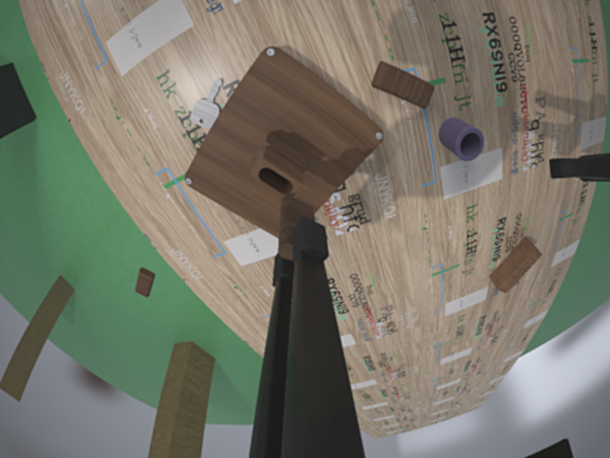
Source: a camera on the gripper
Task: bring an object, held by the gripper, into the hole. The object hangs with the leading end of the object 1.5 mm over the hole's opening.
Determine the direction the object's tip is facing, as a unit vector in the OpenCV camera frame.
[-0.05, -0.56, 0.83]

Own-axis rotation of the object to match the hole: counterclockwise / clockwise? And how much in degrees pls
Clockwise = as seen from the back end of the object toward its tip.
7° clockwise

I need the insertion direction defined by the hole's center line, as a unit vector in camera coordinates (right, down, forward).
[-0.03, -0.59, 0.81]

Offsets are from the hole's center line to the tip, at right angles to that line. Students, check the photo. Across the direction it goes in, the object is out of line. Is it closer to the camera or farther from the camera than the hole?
Farther

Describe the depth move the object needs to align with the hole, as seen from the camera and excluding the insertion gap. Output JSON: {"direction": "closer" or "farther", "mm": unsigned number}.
{"direction": "closer", "mm": 16.0}

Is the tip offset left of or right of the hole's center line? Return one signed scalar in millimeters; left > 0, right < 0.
-14.2

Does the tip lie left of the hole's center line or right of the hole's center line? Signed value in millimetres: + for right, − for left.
14.2

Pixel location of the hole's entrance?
[275, 181]

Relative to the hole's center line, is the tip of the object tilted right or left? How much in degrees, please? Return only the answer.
1° left

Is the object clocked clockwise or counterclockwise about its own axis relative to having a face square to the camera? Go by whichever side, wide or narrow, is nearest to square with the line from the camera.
clockwise

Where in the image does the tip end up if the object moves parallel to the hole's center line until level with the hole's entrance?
[297, 205]

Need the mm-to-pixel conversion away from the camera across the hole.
1.5

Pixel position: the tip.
[297, 206]

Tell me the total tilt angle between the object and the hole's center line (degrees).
2
